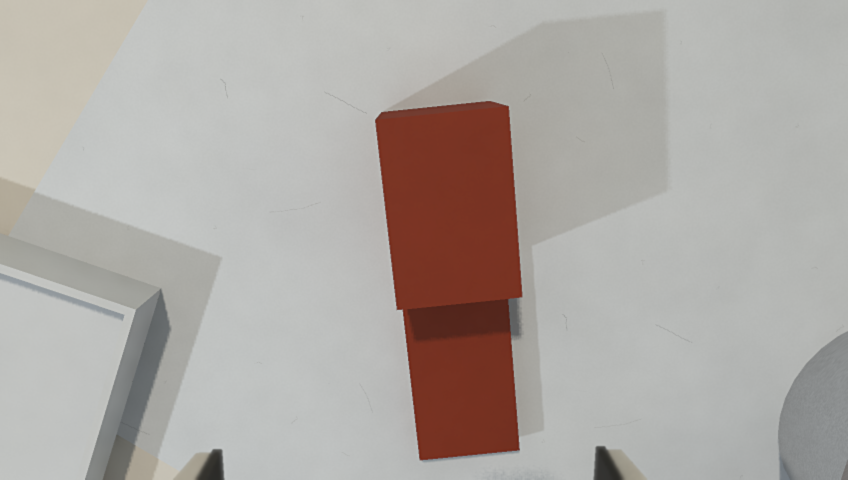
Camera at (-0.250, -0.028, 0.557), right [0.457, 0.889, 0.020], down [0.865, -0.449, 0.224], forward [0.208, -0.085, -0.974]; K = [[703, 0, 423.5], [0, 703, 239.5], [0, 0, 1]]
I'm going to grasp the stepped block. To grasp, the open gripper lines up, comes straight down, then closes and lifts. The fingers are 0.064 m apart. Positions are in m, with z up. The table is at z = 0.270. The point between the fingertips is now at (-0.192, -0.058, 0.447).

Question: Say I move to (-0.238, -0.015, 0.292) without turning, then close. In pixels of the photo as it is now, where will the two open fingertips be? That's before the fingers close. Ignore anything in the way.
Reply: (367, 92) and (540, 93)

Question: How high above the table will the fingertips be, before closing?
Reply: 0.022 m

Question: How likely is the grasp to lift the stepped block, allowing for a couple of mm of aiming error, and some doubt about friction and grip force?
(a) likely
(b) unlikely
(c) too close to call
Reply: b
